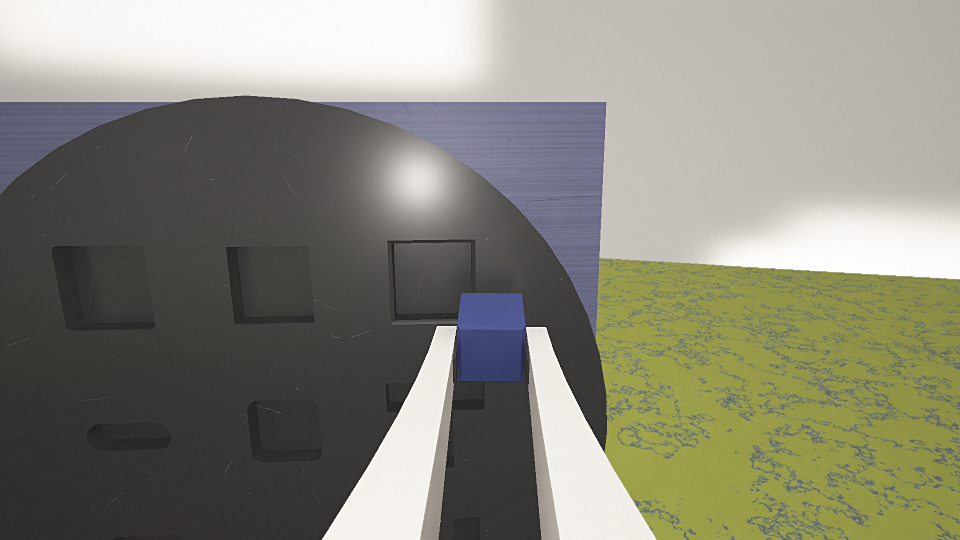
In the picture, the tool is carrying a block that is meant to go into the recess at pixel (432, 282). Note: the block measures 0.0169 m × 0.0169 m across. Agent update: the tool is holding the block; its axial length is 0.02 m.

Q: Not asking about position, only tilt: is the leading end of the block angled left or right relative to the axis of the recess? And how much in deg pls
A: right, 5 deg
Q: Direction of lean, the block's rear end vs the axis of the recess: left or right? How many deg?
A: left, 5 deg
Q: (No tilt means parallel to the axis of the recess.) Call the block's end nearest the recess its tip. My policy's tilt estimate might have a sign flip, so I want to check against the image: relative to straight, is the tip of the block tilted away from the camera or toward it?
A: The tip is tilted toward the camera.
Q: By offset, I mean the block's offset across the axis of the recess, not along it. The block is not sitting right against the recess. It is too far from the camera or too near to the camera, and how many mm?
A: Too far from the camera, by 9.9 mm.
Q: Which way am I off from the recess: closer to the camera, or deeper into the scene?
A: Deeper into the scene.
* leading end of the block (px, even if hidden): [491, 318]
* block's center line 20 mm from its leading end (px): [491, 355]
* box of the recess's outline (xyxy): [390, 242, 472, 321]
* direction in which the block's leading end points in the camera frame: [0.02, -0.38, 0.92]
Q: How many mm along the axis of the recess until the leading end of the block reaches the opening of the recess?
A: Unclear when looking along the axis: roughly 4 to 20 mm. A side view would settle it.
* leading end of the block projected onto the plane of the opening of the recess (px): [489, 310]
